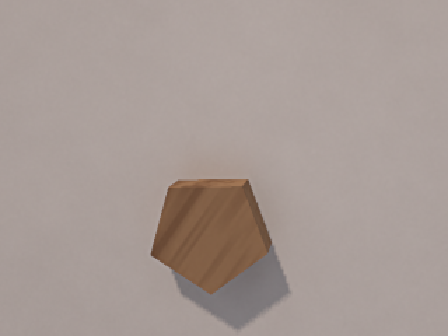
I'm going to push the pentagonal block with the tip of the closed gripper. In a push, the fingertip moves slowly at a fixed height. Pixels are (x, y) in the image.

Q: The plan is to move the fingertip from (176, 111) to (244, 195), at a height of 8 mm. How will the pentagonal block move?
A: It slides, and turns clockwise by about 20° (seen from above).
